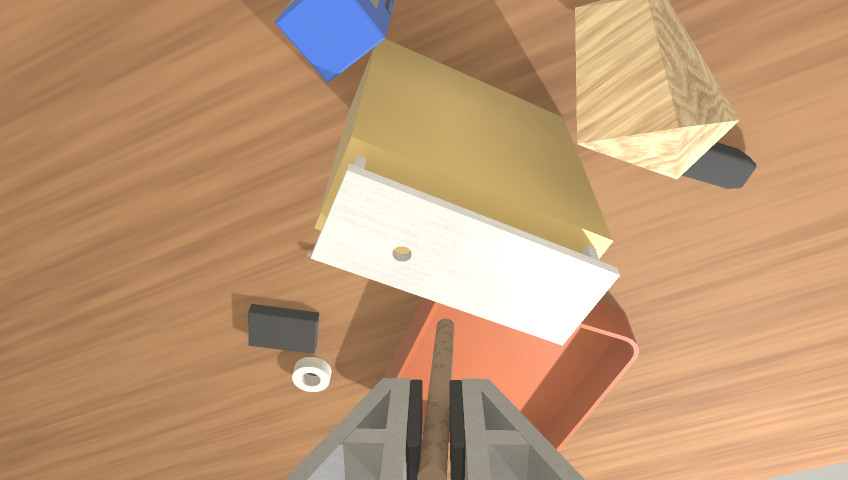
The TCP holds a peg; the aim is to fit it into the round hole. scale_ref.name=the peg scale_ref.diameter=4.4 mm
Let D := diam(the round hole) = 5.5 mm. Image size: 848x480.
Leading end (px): [445, 327]
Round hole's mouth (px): [402, 254]
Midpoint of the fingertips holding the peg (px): [435, 398]
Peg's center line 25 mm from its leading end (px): [441, 376]
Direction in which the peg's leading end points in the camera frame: [0.07, -0.26, 0.96]
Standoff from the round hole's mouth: 31.5 mm
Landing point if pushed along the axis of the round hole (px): [444, 248]

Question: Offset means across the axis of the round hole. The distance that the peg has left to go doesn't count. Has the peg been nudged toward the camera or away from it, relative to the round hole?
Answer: Toward it

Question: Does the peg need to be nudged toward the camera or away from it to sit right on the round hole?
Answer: Away from it

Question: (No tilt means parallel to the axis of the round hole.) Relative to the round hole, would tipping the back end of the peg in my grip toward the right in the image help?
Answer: Yes

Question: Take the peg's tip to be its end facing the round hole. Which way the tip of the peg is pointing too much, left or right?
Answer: It points too much to the right.

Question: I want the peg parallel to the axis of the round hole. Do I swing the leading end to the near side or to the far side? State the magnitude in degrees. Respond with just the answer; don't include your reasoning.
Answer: 21° to the near side

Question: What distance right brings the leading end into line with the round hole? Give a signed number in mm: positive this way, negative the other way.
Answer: -12.0

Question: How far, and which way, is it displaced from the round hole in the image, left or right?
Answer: 12.0 mm right
